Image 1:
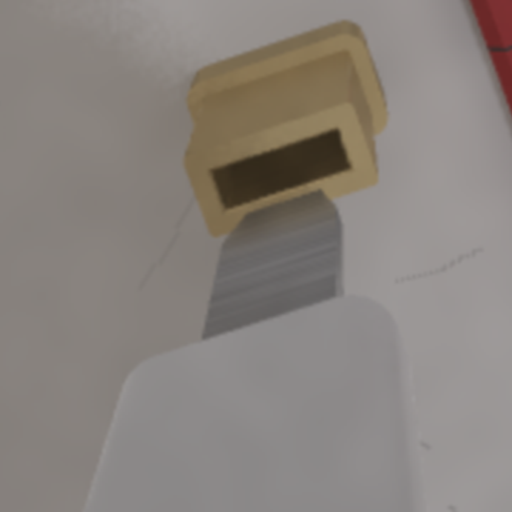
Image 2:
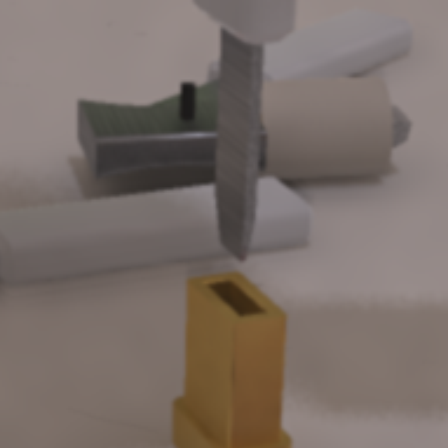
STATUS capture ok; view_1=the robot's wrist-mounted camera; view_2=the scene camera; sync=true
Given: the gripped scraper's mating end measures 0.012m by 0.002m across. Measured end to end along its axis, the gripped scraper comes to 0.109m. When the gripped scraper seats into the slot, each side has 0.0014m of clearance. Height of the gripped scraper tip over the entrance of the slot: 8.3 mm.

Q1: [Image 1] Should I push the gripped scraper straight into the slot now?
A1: Yes. It's lined up and straight, so push it straight in.
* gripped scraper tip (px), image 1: (285, 205)
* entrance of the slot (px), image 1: (280, 170)
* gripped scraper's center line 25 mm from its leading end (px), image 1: (274, 306)
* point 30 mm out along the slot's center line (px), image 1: (268, 284)
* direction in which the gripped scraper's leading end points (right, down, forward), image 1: [0.01, -0.18, 0.98]
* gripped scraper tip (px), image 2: (232, 251)
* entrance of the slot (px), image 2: (236, 296)
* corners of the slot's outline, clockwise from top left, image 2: (205, 282), (231, 278), (267, 311), (240, 315)
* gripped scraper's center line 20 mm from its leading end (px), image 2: (238, 134)
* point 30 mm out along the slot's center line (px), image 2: (242, 122)
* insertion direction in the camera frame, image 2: [-0.03, 0.86, 0.51]
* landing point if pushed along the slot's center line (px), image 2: (231, 298)
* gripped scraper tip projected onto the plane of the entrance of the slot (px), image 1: (287, 178)
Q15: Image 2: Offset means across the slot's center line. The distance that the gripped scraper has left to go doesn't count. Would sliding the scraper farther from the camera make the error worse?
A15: No
